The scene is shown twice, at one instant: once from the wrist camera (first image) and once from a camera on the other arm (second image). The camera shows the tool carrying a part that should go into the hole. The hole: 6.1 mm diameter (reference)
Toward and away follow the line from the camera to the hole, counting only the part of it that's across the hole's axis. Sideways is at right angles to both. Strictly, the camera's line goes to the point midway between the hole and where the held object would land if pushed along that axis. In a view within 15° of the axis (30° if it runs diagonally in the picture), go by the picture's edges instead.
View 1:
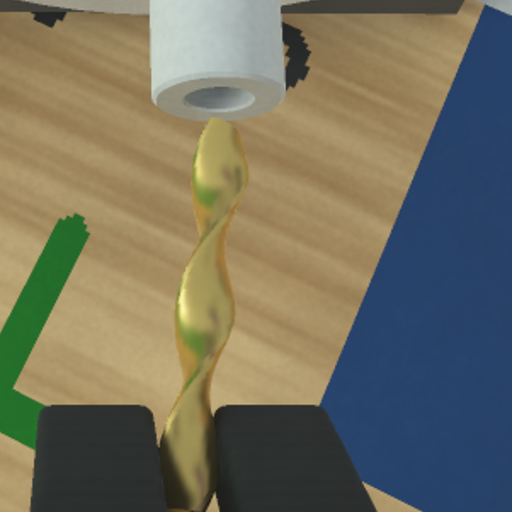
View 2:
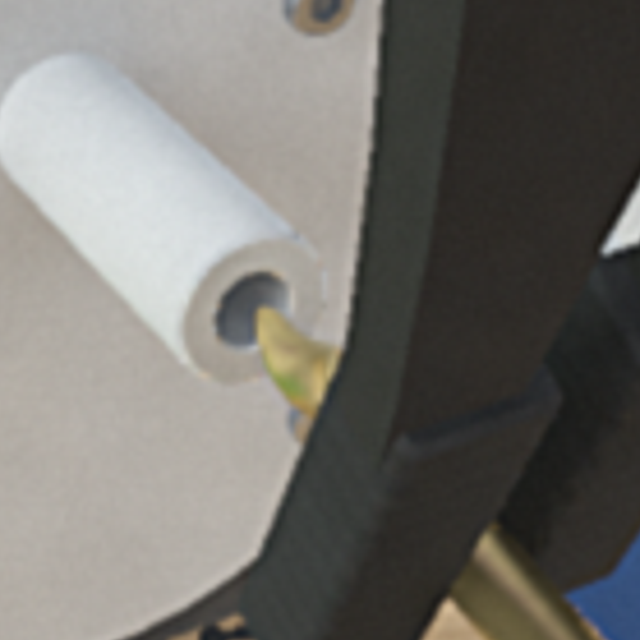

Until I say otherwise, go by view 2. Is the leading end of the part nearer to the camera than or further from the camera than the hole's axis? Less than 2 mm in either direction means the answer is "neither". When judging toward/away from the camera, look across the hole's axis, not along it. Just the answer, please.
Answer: neither

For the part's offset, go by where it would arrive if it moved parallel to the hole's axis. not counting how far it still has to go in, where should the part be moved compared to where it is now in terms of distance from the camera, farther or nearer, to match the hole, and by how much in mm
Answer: nearer, 0.7 mm

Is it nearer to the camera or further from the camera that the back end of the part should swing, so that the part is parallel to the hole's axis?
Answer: further

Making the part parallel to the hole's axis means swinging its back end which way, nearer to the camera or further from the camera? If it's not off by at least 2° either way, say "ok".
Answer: further
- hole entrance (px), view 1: [218, 99]
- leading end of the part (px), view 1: [224, 130]
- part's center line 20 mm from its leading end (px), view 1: [201, 341]
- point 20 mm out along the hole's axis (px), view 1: [227, 319]
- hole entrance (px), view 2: [254, 311]
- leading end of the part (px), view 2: [279, 333]
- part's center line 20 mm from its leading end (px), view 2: [385, 457]
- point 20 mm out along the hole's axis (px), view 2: [399, 454]
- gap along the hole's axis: 2.8 mm
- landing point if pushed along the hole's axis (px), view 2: [260, 314]
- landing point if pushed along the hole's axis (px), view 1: [223, 101]
